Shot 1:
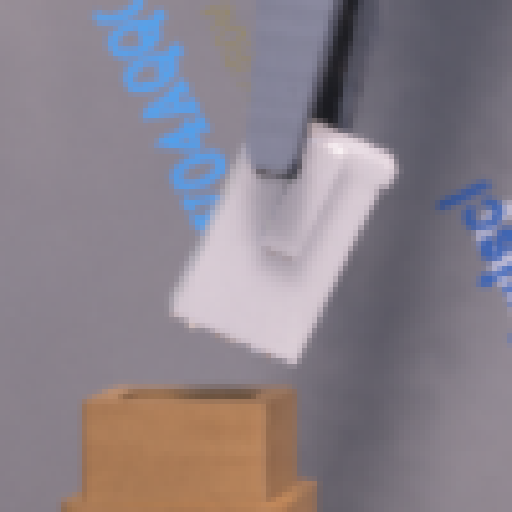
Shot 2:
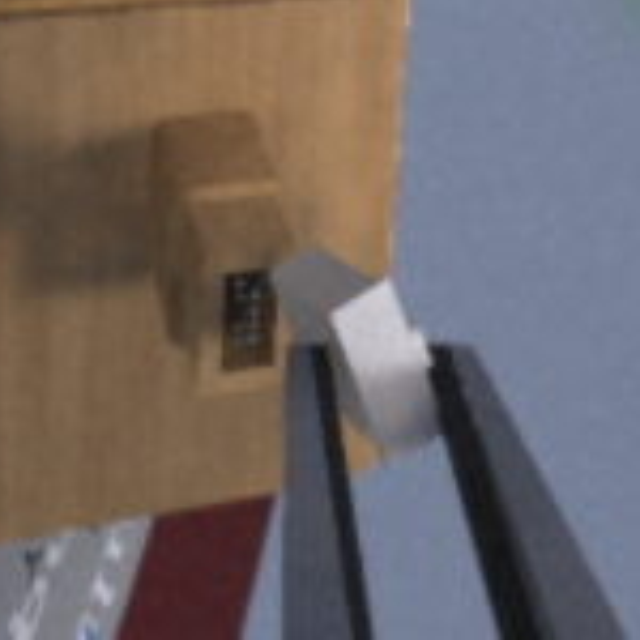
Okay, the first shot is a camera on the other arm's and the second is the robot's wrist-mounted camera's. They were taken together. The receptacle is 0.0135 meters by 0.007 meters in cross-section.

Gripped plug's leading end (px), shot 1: (232, 332)
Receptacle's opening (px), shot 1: (190, 395)
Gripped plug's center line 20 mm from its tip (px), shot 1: (317, 153)
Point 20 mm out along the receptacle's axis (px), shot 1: (188, 198)
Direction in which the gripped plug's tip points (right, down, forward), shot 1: [-0.44, 0.89, 0.11]
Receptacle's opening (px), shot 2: (249, 320)
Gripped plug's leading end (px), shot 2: (311, 313)
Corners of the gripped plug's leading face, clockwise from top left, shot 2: (266, 270), (312, 243), (356, 356), (309, 386)
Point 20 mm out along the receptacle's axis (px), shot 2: (299, 463)
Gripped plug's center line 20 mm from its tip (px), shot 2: (380, 364)
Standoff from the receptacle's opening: 0.70 cm
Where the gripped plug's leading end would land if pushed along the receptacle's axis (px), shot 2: (293, 271)
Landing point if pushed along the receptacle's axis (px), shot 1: (233, 402)
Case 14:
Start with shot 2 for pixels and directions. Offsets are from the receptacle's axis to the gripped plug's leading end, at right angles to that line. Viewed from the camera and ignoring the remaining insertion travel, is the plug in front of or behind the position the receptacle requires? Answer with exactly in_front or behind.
in_front
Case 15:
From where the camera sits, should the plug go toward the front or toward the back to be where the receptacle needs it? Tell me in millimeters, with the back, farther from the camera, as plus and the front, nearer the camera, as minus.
+3.4 mm
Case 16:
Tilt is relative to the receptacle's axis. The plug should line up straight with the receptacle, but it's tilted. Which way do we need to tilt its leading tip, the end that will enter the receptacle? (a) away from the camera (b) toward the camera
b
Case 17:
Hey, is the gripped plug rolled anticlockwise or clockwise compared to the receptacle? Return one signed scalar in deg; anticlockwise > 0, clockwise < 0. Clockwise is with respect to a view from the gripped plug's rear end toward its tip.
19
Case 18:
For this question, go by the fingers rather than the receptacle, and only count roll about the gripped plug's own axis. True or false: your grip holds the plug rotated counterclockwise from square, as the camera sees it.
True
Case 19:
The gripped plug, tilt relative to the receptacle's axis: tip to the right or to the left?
Left
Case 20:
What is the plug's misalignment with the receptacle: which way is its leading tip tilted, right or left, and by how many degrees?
Left, 12 degrees
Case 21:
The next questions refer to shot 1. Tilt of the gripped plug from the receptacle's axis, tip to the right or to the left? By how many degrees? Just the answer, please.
Left, 25 degrees
